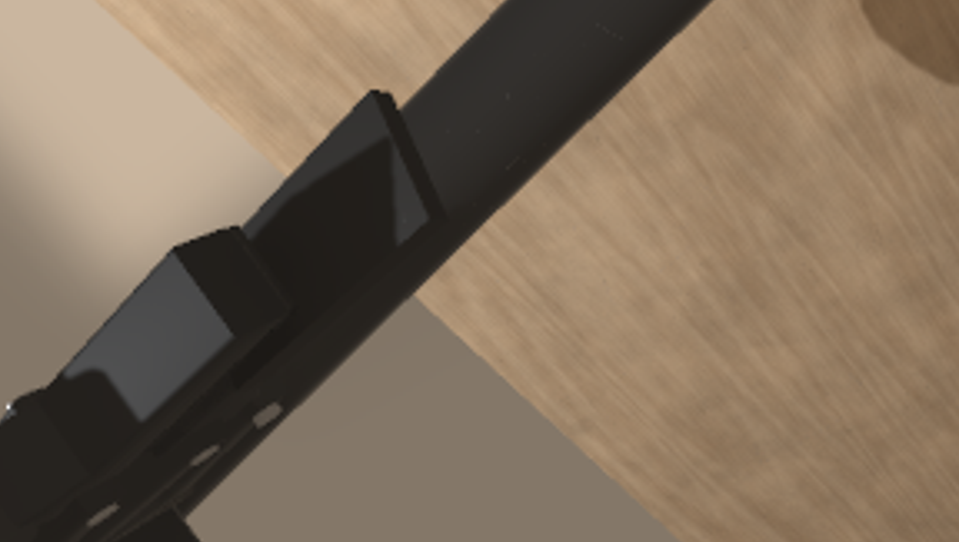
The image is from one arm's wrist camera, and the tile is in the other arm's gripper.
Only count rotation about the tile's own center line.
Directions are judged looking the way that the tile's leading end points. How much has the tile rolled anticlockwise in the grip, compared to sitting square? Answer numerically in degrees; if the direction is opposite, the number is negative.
20

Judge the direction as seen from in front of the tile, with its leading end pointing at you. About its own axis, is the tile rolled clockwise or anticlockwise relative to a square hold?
clockwise

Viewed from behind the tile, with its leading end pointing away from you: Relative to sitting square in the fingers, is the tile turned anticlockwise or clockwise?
anticlockwise

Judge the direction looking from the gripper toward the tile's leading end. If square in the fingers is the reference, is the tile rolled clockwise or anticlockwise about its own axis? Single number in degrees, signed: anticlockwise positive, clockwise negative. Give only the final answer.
20
